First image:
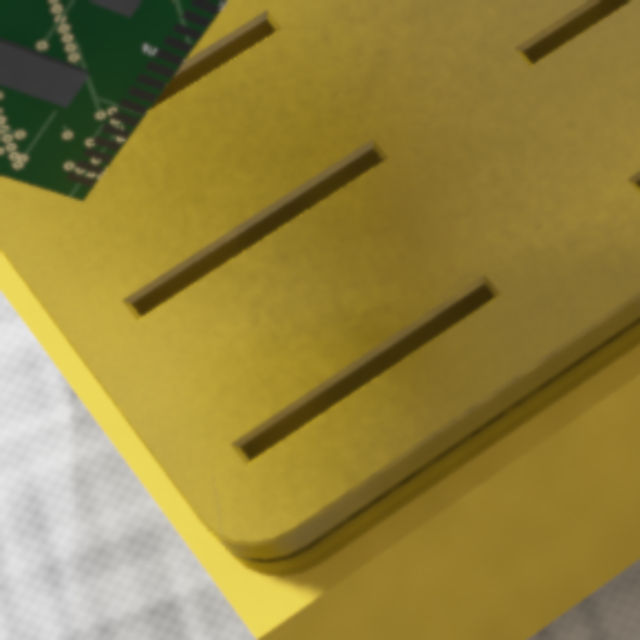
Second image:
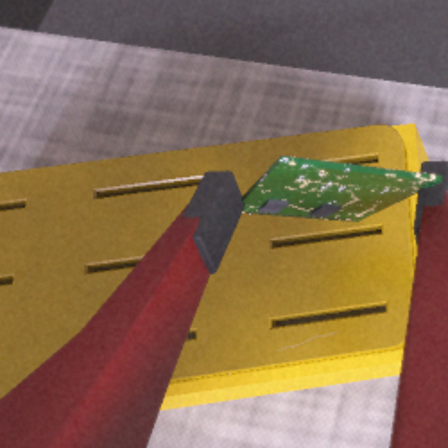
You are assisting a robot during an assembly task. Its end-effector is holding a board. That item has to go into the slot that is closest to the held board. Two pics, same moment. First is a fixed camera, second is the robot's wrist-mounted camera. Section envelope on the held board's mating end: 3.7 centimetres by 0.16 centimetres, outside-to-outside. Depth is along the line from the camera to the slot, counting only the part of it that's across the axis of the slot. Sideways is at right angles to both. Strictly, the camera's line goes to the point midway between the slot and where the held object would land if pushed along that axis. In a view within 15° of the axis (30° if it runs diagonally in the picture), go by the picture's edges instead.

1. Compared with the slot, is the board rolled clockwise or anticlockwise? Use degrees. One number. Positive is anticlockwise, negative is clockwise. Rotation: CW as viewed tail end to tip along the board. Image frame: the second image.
-5
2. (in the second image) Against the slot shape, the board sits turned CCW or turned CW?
CW
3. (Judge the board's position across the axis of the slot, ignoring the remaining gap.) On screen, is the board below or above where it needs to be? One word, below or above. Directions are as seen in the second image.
below
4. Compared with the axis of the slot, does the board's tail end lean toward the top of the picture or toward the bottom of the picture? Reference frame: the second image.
Down
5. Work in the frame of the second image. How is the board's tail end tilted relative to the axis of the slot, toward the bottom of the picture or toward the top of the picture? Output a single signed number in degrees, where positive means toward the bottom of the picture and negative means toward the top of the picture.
5
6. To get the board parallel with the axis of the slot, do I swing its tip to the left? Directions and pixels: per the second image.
No
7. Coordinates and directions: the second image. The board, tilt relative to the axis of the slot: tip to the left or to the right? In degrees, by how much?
Left, 33 degrees
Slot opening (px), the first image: (257, 228)
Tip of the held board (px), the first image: (162, 86)
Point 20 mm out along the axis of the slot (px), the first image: (200, 143)
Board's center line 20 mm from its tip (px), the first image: (9, 29)
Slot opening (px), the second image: (326, 236)
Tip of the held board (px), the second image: (297, 215)
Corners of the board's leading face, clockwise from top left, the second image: (231, 207), (357, 217), (357, 222), (231, 212)
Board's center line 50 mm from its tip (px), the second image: (349, 181)
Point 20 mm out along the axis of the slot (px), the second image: (308, 219)
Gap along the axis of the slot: 30 mm
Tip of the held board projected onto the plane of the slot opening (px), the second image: (326, 240)
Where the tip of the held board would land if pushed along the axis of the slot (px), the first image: (251, 220)
